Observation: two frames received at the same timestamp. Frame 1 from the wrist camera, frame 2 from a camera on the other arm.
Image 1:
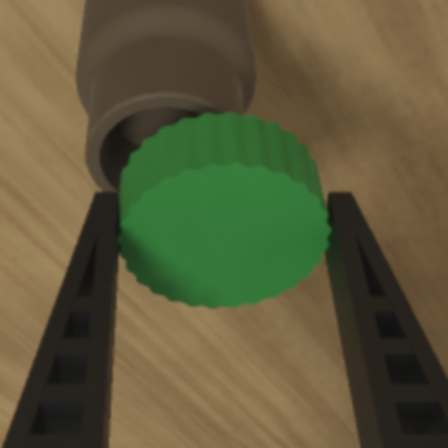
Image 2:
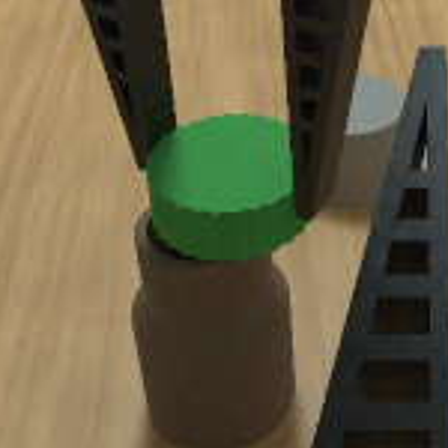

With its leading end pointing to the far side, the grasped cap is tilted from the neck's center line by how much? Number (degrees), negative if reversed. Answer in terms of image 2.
0
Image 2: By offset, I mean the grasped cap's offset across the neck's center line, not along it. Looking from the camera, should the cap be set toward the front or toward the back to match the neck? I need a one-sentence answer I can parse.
It should be set toward the back.
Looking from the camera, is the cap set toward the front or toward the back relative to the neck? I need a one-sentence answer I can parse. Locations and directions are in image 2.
It is set toward the front.
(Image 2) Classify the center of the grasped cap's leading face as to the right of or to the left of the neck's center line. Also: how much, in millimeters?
Right, 8.3 mm
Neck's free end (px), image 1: [166, 159]
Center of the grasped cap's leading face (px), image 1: [219, 190]
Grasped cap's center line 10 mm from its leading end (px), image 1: [222, 226]
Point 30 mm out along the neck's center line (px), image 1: [166, 270]
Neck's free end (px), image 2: [202, 223]
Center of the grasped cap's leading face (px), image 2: [234, 206]
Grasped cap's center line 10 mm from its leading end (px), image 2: [232, 173]
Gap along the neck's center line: 9.1 mm
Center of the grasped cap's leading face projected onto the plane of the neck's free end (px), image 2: [237, 234]
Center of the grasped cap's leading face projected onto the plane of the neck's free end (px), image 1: [216, 160]
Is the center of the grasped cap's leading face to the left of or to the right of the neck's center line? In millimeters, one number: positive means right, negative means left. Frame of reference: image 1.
+10.4
